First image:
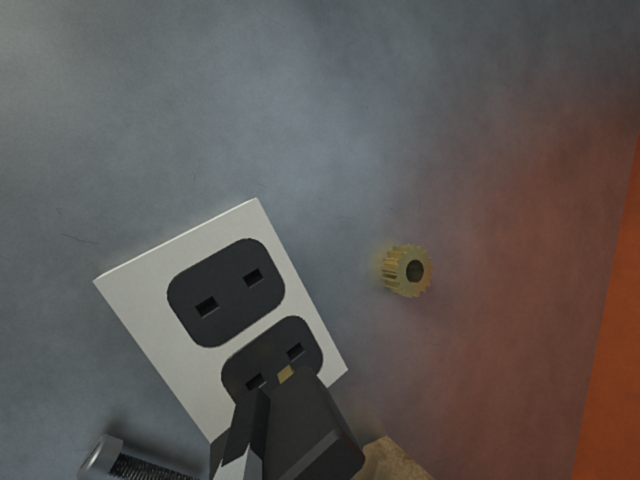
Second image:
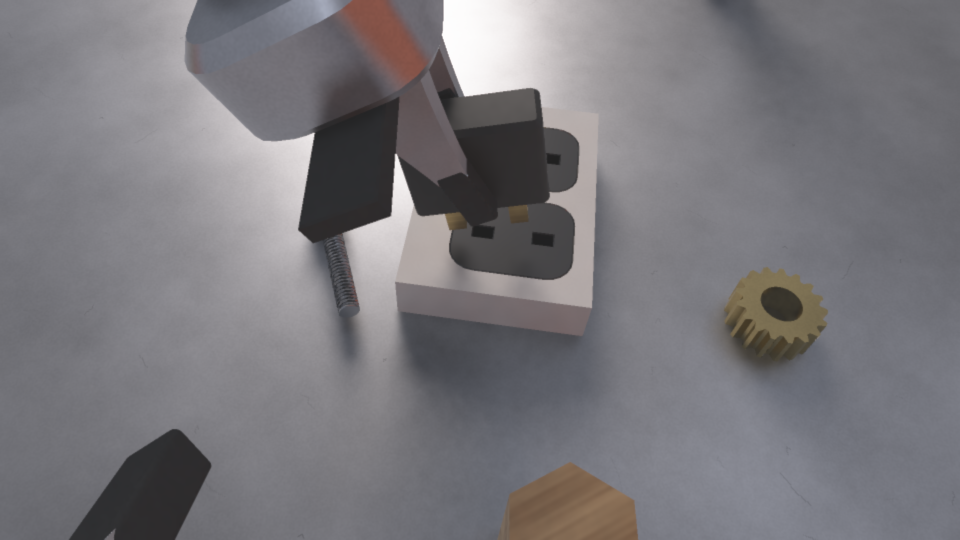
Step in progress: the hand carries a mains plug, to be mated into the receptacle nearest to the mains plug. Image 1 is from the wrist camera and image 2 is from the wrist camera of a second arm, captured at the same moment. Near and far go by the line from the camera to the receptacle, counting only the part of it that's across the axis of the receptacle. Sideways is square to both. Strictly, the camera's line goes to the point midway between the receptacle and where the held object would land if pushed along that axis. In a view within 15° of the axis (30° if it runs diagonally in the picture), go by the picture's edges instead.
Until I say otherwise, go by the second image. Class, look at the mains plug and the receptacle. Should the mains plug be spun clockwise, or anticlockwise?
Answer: clockwise

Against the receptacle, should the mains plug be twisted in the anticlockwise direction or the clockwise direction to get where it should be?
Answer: clockwise

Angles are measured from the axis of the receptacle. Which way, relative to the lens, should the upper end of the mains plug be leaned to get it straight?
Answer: Away from the lens

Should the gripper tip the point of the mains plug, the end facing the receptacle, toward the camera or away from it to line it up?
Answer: Toward the camera

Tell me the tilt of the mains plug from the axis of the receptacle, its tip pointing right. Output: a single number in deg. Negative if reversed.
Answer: 11

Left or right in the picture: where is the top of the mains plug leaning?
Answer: Left
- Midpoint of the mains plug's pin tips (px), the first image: (264, 389)
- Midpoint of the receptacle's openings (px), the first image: (276, 366)
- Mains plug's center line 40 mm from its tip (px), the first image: (284, 468)
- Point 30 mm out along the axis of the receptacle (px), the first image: (303, 398)
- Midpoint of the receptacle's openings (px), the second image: (513, 235)
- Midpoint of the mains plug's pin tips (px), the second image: (488, 222)
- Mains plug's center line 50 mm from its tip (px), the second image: (466, 117)
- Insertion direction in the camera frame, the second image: [-0.04, 0.59, 0.81]
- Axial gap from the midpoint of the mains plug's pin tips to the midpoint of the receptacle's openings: 7 mm
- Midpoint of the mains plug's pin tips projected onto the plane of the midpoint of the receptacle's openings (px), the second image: (487, 234)
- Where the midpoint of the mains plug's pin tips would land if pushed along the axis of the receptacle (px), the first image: (260, 382)
